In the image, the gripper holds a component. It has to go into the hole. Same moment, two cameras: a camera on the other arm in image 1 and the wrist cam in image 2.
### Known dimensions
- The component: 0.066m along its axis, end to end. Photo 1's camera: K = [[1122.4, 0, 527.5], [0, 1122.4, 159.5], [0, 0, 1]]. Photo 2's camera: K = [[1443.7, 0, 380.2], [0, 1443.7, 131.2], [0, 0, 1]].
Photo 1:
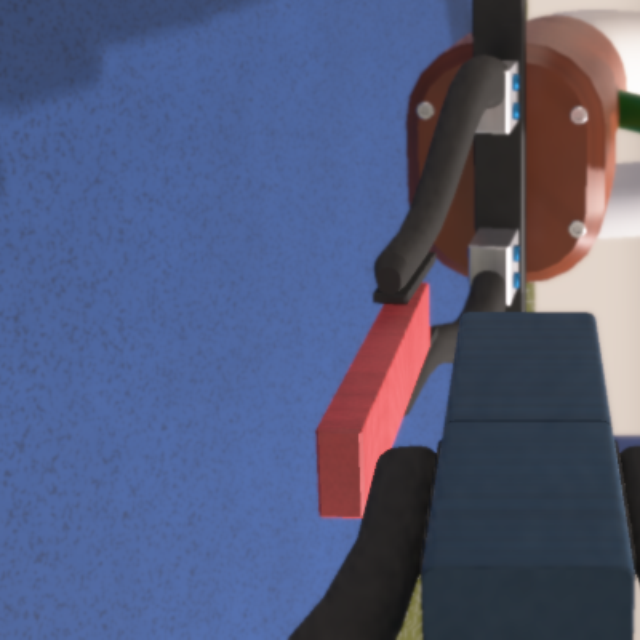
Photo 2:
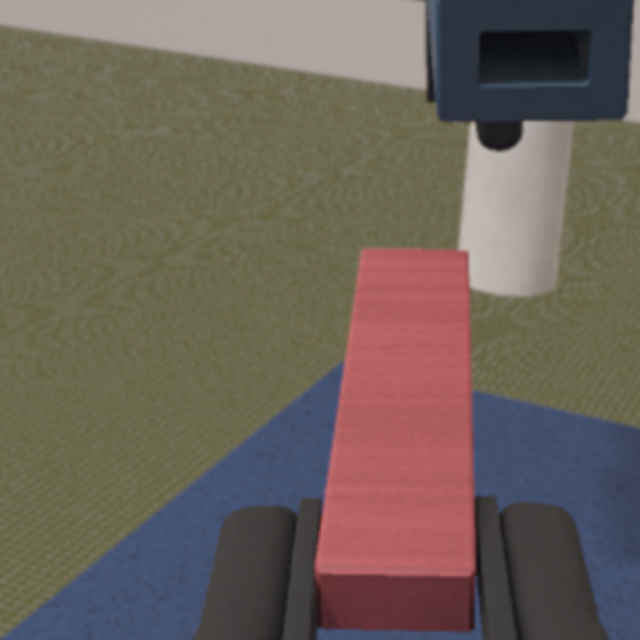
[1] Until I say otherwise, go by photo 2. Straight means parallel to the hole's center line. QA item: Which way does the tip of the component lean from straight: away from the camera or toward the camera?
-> The tip leans 3° away from the camera.
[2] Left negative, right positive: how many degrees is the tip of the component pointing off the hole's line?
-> 2°
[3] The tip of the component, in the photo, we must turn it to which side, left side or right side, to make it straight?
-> left
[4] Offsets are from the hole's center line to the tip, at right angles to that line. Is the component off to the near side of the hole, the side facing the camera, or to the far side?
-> far
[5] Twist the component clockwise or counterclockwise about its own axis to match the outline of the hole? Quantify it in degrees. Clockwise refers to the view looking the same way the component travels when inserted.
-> 0°
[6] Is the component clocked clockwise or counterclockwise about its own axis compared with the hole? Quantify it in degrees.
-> 0°
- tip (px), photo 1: [339, 475]
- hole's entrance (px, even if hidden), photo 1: [527, 398]
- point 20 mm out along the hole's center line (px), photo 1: [527, 336]
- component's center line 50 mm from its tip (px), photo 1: [399, 344]
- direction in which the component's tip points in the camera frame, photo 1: [-0.05, 0.21, -0.98]
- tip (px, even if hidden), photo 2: [415, 271]
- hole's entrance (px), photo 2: [534, 58]
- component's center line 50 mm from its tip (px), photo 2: [401, 494]
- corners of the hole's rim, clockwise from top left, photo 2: [478, 32], [591, 31], [589, 83], [478, 85]
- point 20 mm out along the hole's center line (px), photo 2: [551, 118]
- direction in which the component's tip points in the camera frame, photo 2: [0.05, -0.34, 0.94]
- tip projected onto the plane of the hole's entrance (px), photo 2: [414, 246]
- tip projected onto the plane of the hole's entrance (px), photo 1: [331, 502]
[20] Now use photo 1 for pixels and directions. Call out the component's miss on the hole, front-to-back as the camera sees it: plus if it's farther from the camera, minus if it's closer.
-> +19.5 mm
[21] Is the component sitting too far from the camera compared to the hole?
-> Yes
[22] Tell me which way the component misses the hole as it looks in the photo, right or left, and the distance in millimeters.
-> Left, 23.3 millimeters
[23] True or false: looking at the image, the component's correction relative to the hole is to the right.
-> True
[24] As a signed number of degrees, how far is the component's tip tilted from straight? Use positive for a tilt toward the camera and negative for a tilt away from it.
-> +2°
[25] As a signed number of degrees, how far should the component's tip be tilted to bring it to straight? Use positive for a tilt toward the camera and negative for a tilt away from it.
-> -2°
